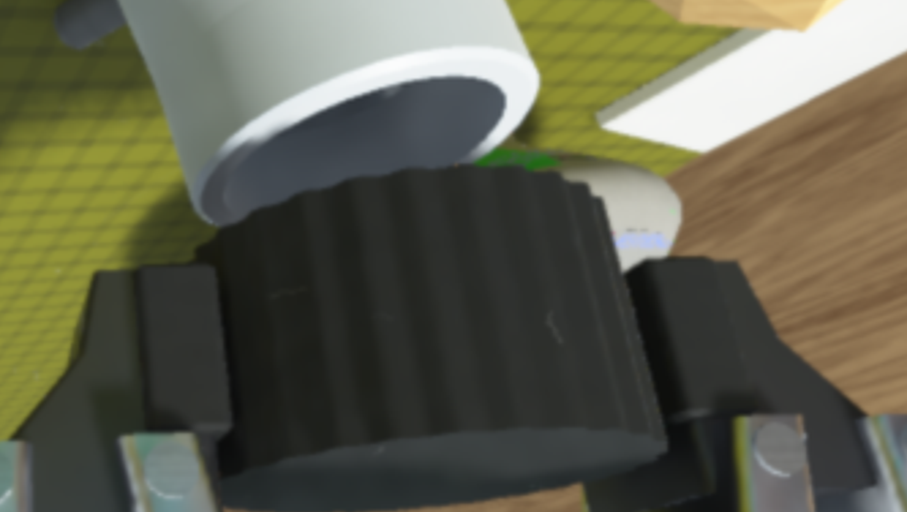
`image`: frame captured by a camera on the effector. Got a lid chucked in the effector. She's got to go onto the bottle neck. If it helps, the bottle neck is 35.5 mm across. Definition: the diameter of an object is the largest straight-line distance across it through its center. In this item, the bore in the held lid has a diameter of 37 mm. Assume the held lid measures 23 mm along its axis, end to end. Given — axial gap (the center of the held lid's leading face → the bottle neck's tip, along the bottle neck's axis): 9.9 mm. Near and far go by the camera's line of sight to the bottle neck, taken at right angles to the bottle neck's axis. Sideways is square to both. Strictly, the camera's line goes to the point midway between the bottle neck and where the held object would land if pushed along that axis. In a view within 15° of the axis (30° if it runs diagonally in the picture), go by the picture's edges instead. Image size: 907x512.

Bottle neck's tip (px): [361, 157]
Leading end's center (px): [383, 258]
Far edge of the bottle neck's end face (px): [379, 208]
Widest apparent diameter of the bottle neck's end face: 351 px
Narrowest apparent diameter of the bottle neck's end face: 127 px
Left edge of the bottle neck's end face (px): [206, 216]
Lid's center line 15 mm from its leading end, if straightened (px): [434, 397]
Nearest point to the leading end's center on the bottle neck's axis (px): [394, 244]
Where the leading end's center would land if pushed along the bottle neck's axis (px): [352, 173]

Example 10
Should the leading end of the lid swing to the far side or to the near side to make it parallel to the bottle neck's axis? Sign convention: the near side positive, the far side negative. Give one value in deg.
4

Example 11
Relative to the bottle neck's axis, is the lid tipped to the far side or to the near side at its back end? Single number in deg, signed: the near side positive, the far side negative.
4

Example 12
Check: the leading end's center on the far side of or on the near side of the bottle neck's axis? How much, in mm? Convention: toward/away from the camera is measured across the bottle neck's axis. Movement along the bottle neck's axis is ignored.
3.4 mm to the far side

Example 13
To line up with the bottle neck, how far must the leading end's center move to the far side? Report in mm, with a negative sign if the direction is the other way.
-3.4
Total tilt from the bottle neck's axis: 10°
